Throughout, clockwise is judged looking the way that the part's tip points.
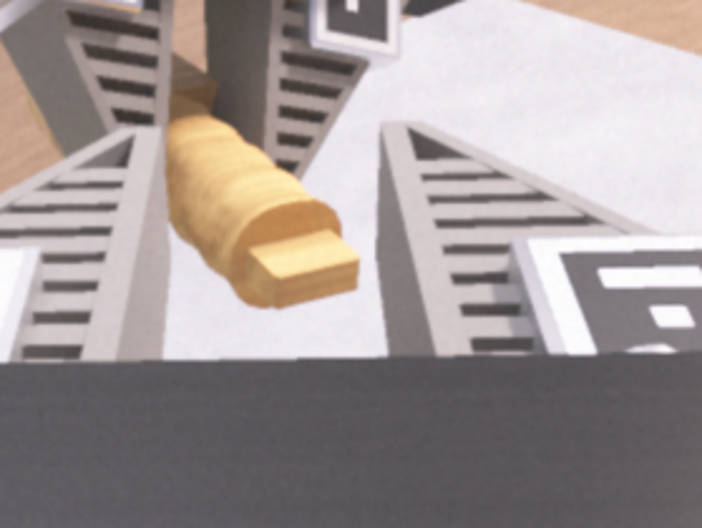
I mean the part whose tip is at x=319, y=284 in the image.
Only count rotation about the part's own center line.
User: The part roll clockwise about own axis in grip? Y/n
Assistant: Yes

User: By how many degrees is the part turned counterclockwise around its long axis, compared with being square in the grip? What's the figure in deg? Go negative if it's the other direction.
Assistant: -17
